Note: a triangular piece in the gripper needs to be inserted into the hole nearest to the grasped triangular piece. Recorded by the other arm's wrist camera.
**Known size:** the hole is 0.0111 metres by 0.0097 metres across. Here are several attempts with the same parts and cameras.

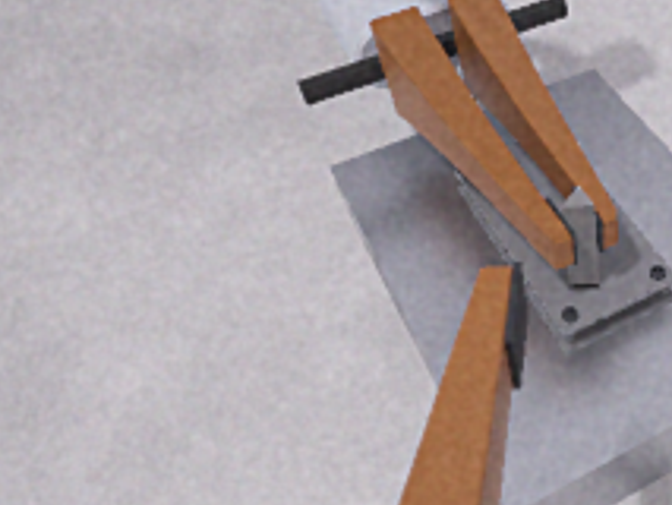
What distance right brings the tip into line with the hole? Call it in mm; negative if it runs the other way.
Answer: 0.0

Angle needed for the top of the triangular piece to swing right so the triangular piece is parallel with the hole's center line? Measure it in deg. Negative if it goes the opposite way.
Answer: 0

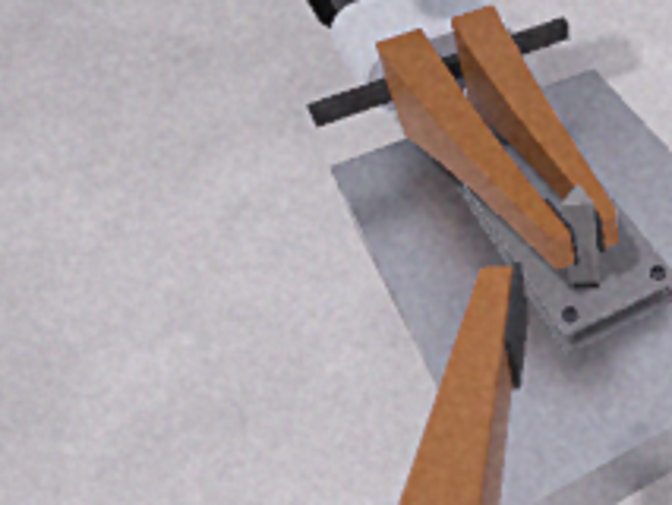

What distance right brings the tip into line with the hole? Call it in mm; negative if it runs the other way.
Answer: 0.0

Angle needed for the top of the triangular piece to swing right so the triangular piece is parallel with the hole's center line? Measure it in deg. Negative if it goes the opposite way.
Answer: 0

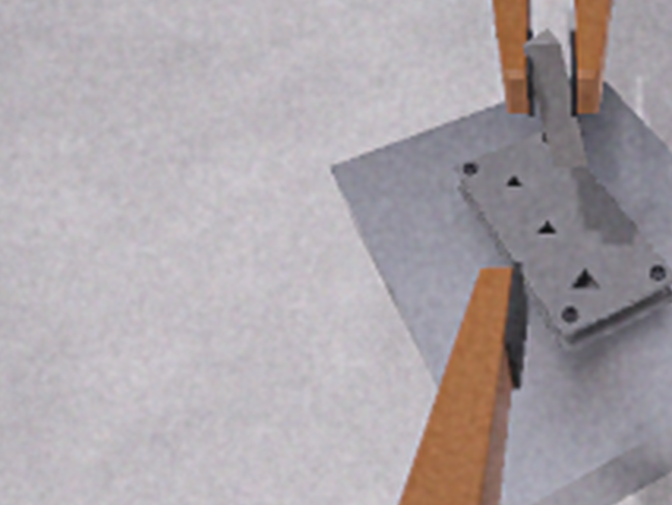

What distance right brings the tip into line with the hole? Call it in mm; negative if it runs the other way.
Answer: 0.8

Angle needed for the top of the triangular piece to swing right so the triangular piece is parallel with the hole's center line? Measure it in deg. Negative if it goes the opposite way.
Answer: 7

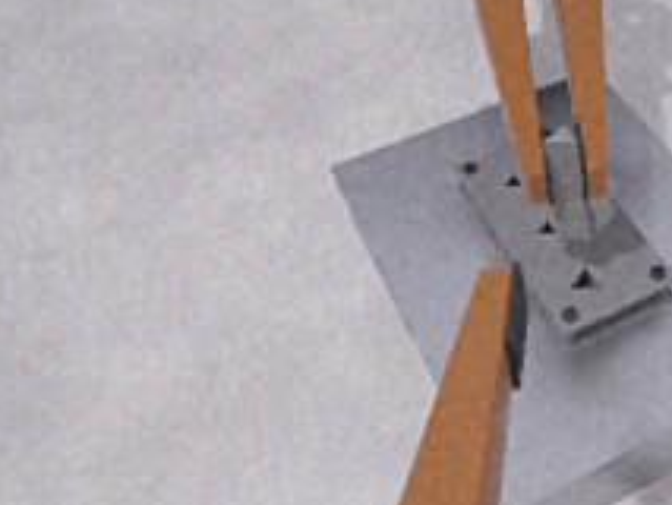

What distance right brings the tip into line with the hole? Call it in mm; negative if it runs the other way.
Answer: 1.6

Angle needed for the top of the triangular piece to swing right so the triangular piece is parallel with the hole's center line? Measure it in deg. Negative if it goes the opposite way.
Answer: 3

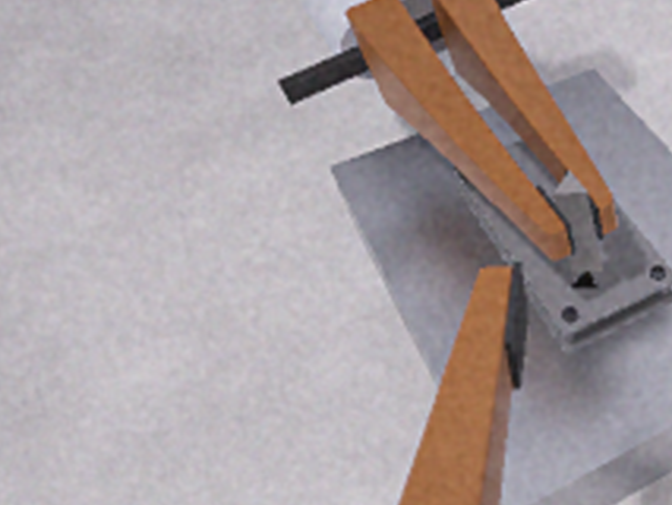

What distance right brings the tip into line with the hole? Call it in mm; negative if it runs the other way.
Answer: -1.3

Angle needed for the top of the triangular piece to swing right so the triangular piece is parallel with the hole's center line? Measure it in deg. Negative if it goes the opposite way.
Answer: 5
